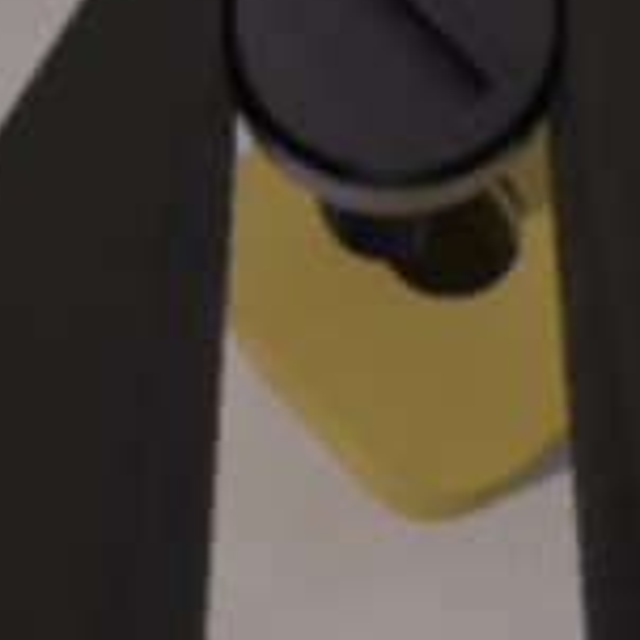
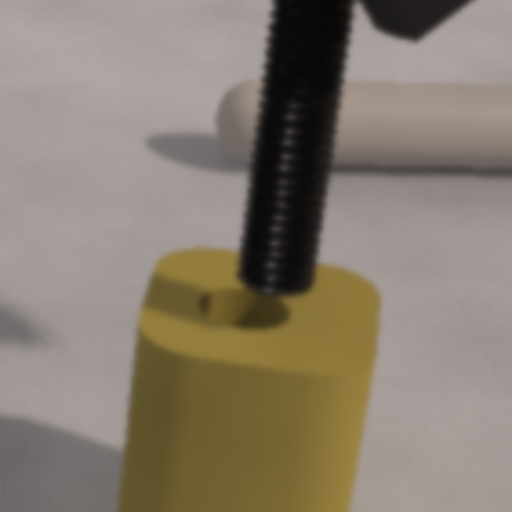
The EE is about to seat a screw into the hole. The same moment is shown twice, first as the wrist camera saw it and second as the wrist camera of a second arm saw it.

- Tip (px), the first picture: (382, 199)
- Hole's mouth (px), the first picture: (450, 224)
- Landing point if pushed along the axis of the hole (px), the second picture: (268, 326)
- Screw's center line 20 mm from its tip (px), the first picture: (387, 128)
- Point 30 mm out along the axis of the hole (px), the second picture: (283, 27)

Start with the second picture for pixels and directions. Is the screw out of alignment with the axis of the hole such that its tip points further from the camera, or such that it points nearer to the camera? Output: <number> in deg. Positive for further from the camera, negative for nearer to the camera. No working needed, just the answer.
0
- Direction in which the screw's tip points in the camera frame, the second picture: [-0.08, 0.88, 0.47]
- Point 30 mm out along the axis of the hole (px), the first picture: (469, 119)

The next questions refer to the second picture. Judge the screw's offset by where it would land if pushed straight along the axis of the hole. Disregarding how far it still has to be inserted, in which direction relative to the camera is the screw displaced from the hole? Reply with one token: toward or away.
toward

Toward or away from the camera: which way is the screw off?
Toward the camera
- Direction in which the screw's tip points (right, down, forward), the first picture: [-0.01, 0.24, 0.97]
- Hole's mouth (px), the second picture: (244, 308)
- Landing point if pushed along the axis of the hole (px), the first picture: (382, 215)
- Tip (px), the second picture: (274, 281)
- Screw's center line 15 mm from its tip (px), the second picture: (294, 140)
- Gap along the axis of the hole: 5.1 mm

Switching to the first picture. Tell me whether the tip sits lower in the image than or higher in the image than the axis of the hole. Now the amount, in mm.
0.6 mm higher

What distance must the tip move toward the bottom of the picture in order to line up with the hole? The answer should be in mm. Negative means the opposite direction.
0.6

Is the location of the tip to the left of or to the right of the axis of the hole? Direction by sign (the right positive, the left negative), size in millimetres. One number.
-4.2

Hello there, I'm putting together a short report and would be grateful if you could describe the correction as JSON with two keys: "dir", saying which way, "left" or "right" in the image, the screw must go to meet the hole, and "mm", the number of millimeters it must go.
{"dir": "right", "mm": 4.2}
